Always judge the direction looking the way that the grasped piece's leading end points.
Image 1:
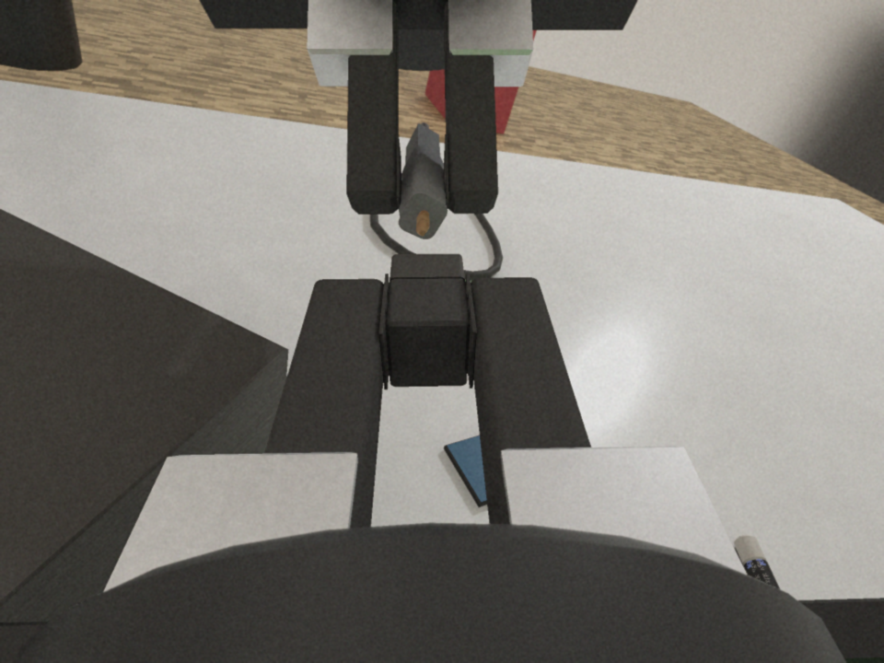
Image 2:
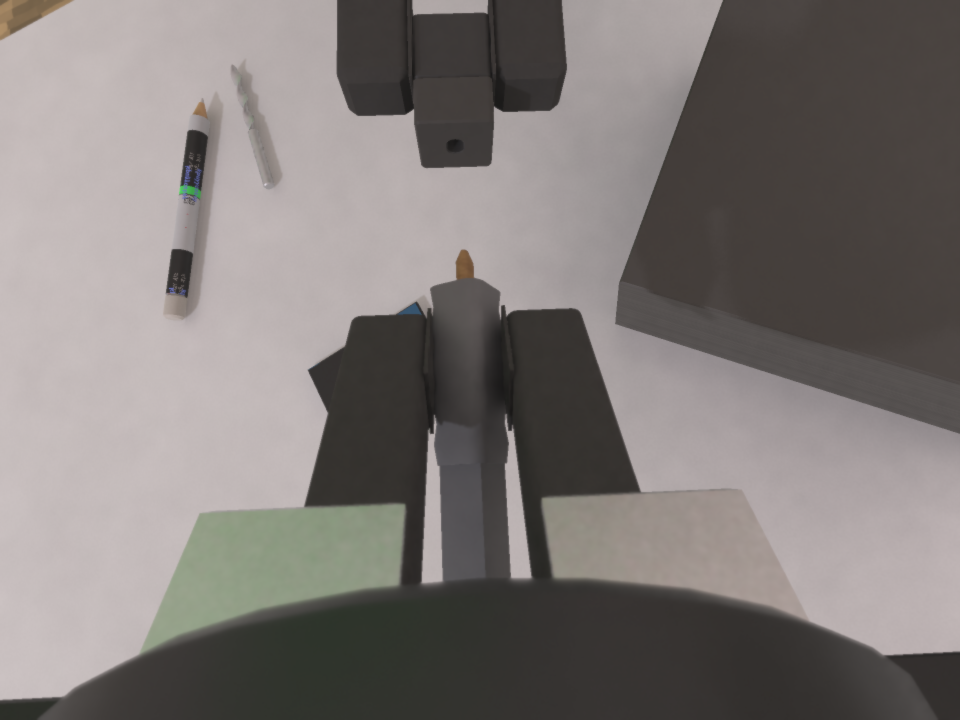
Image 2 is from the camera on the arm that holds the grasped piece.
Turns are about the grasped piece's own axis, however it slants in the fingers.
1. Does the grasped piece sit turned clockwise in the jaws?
No
